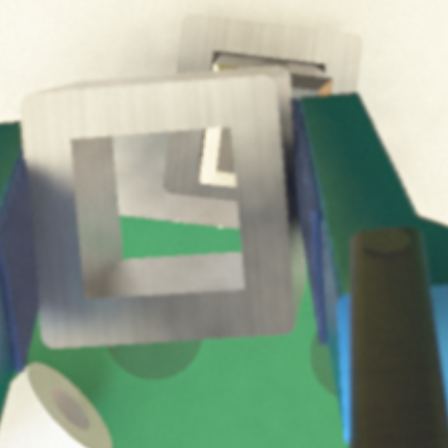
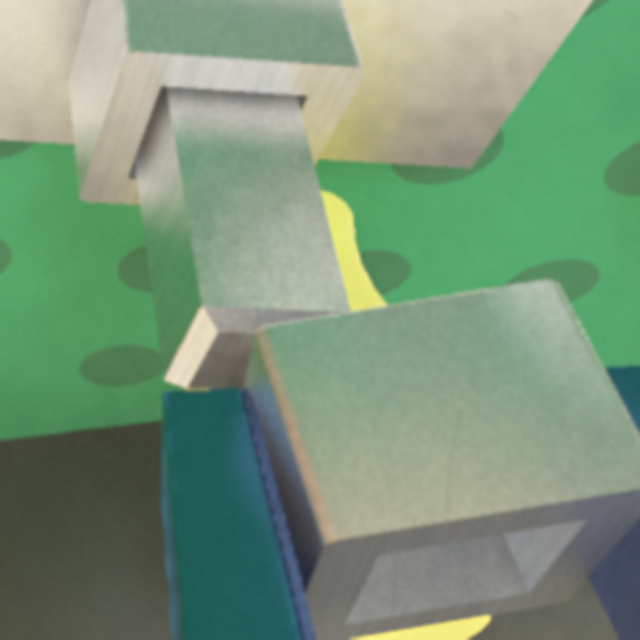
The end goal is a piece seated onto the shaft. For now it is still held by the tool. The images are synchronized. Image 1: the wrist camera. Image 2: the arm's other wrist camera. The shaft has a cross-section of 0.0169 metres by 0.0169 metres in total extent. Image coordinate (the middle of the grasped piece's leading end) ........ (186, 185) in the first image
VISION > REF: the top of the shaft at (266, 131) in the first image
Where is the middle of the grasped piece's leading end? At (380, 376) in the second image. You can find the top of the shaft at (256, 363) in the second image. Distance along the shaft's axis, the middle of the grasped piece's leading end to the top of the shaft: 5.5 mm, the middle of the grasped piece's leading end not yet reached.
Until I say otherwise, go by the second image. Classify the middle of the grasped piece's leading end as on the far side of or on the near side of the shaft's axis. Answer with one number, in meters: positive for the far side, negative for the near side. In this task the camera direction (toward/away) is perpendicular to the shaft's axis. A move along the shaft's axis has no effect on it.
-0.003
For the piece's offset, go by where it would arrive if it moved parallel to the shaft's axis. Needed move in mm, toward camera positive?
-3 mm
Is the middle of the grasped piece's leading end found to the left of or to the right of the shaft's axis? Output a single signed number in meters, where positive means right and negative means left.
0.013
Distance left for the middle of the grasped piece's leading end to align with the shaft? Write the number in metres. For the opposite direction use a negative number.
0.013
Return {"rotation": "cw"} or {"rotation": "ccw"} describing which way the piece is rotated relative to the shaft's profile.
{"rotation": "ccw"}
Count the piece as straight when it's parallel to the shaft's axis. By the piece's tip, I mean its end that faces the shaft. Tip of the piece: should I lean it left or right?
Right.
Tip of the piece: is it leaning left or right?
Left.
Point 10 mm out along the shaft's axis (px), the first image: (268, 138)
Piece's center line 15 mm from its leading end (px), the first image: (166, 204)
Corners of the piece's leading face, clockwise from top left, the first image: (66, 82), (289, 64), (307, 289), (86, 303)
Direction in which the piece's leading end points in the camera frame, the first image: [0.09, -0.05, 0.99]
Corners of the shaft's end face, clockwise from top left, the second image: (217, 331), (331, 336), (293, 391), (186, 387)
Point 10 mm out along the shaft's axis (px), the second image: (272, 445)
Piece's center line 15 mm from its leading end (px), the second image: (433, 511)
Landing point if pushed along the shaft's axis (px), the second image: (368, 330)
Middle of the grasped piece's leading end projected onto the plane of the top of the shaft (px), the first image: (188, 179)
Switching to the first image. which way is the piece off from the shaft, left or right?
left
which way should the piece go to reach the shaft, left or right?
right
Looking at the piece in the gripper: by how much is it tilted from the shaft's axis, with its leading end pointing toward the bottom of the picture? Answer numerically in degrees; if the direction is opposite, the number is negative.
-1
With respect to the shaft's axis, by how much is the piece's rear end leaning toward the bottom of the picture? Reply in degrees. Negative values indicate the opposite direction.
1
